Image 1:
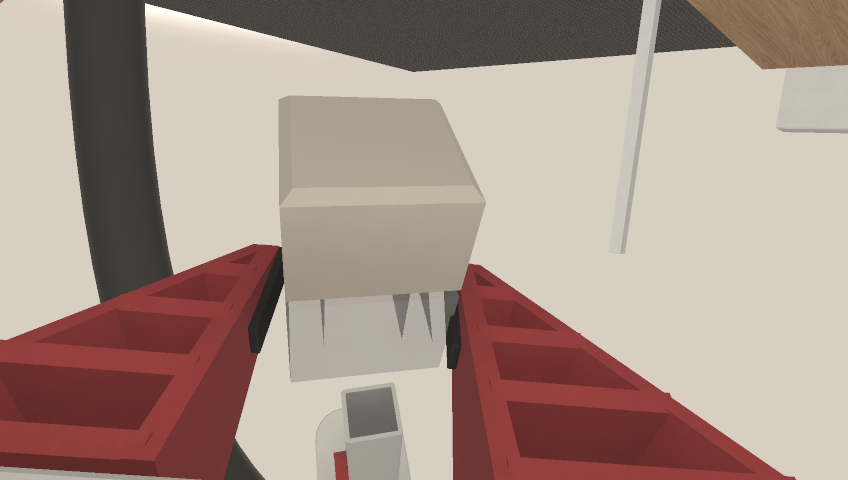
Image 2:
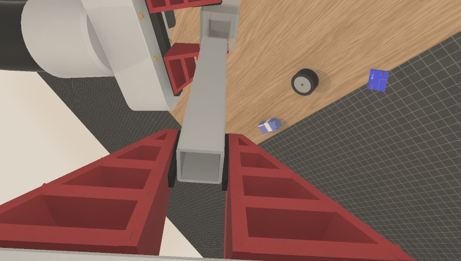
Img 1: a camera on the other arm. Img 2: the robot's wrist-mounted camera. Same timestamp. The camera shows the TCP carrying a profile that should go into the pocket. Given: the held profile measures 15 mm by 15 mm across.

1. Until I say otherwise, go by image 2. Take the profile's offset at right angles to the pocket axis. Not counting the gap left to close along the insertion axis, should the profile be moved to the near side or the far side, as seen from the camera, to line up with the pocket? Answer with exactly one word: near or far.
far
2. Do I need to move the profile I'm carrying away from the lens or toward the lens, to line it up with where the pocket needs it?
I need to move it away from the lens.
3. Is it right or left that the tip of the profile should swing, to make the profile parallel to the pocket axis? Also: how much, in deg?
Right, 2°
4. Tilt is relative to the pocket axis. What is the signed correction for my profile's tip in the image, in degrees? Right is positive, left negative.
2°
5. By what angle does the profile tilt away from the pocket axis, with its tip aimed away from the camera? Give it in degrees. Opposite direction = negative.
5
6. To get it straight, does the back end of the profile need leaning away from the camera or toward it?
Away from the camera
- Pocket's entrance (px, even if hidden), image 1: (358, 315)
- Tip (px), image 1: (371, 411)
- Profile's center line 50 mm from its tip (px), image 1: (371, 478)
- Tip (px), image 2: (214, 50)
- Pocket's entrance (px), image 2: (218, 32)
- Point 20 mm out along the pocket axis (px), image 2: (216, 43)
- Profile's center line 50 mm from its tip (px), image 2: (209, 89)
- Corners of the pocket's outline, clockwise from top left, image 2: (208, 20), (229, 22), (227, 42), (207, 40)
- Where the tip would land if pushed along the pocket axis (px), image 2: (219, 24)
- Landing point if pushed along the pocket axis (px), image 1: (385, 311)
